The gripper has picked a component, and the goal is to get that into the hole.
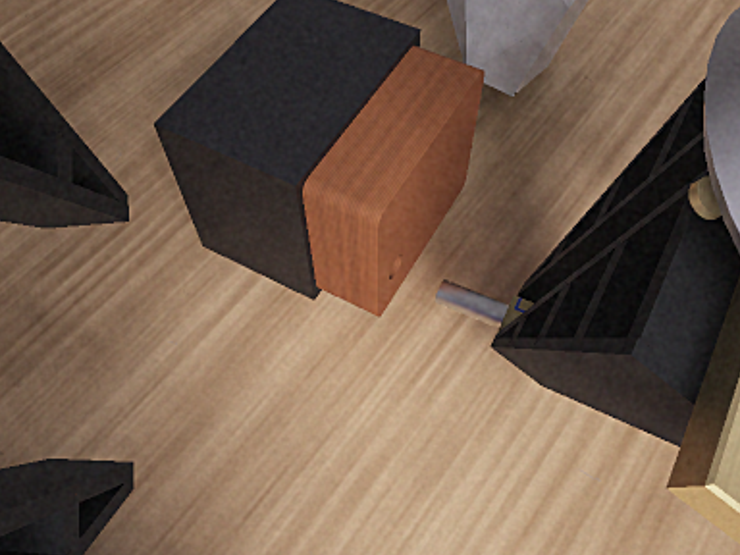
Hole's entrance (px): [395, 266]
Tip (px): [439, 290]
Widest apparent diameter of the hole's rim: 27 px
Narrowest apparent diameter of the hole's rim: 7 px
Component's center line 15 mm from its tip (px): [499, 315]
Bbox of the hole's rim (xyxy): [389, 254, 402, 279]
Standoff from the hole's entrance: 0.012 m
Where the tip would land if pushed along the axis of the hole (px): [395, 270]
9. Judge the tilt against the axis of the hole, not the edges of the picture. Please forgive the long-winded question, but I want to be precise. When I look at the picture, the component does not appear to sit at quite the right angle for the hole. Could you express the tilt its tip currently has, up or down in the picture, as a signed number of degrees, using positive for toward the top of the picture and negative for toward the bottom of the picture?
-3°
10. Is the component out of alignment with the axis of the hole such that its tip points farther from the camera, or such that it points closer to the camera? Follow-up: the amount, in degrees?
Closer, 2°
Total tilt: 3°
